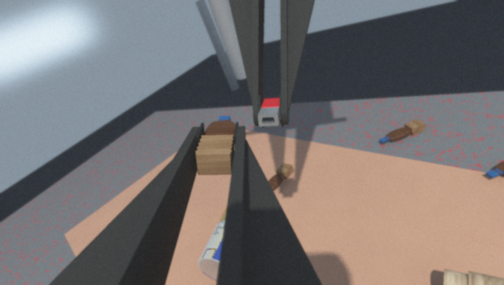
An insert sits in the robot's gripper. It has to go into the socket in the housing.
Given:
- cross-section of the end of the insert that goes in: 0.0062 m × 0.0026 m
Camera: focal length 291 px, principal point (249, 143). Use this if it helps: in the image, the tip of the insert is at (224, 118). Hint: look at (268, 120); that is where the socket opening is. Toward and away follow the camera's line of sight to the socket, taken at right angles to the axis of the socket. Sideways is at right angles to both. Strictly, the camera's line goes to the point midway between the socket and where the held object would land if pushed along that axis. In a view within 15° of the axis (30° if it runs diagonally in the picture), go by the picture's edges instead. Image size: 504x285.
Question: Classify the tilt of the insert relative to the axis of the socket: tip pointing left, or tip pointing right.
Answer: left
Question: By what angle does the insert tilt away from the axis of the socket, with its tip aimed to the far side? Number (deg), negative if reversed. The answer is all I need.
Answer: 5
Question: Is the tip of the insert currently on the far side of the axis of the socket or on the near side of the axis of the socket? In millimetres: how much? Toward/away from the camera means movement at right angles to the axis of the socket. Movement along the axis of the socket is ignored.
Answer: far side, 9.2 mm
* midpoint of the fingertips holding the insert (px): (220, 135)
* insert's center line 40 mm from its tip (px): (216, 155)
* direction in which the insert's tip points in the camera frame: [0.01, -0.43, 0.90]
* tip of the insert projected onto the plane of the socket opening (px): (225, 117)
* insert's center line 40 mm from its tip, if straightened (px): (199, 156)
